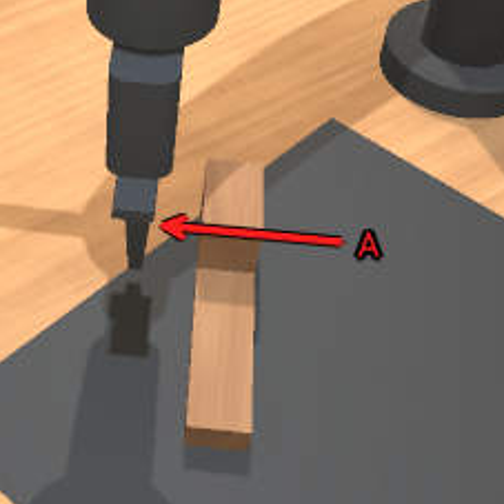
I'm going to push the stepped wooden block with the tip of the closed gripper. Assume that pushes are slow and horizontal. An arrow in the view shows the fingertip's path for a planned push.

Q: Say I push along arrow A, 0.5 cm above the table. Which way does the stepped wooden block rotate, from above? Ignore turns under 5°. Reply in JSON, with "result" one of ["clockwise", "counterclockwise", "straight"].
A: {"result": "counterclockwise"}
